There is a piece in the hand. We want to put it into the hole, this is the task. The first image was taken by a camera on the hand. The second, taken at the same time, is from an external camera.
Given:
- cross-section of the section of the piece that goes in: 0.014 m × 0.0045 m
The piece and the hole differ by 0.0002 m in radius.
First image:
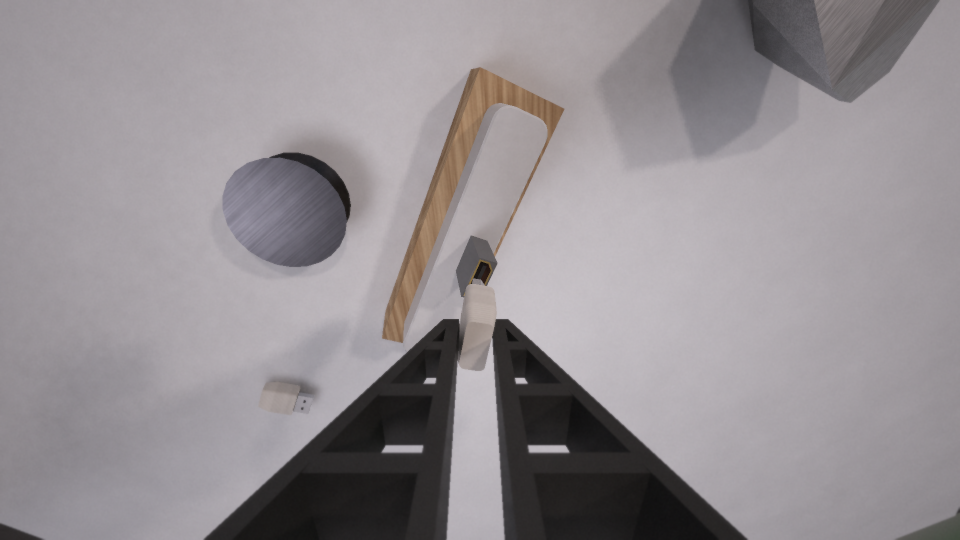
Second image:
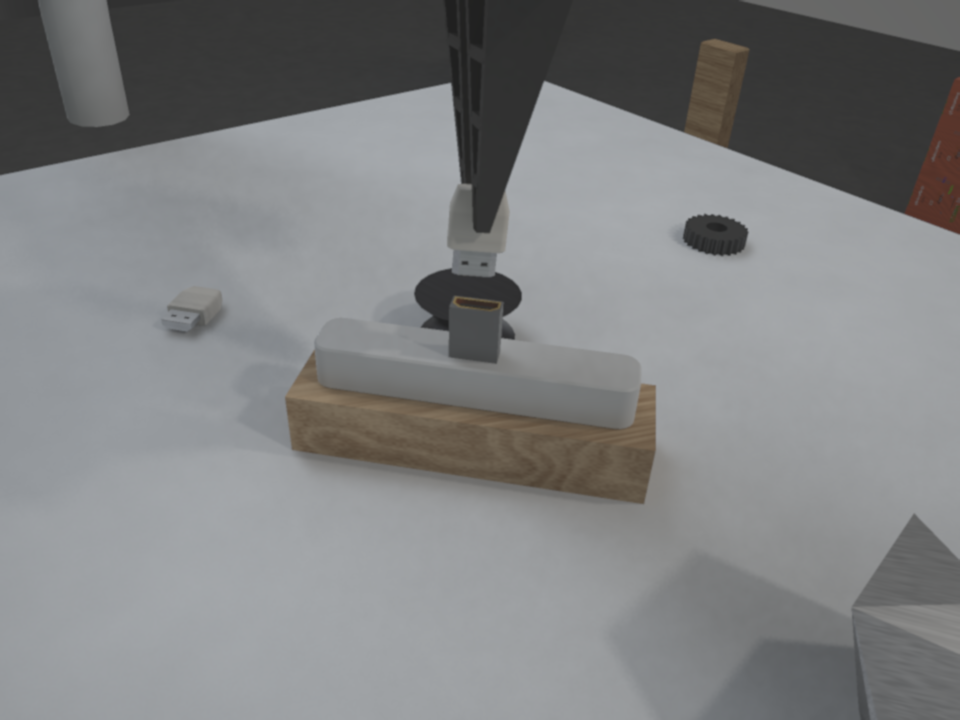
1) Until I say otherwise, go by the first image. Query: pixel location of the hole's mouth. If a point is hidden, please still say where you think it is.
(479, 280)
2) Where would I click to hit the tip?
(475, 297)
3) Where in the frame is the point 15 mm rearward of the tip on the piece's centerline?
(475, 321)
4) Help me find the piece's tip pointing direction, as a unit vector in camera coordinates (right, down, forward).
[0.00, -0.39, 0.92]
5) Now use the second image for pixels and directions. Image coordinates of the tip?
(473, 273)
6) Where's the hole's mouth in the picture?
(476, 304)
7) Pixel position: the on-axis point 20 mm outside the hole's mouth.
(478, 250)
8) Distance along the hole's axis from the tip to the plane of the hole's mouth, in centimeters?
1.01 cm
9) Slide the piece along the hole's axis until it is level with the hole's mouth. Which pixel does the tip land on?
(472, 300)
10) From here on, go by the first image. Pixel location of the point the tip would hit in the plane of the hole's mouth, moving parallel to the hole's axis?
(471, 282)
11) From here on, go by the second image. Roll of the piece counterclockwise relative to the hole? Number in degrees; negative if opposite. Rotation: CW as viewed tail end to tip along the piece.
+12
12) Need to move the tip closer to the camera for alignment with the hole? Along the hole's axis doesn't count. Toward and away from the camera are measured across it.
yes
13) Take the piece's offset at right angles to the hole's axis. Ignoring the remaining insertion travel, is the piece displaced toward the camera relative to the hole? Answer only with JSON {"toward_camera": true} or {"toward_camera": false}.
{"toward_camera": false}
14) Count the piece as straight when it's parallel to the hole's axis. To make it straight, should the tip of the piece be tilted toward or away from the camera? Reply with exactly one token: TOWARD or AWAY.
AWAY
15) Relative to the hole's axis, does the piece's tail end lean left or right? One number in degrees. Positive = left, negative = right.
-3
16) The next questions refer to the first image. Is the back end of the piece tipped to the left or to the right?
left
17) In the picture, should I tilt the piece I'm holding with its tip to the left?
Yes
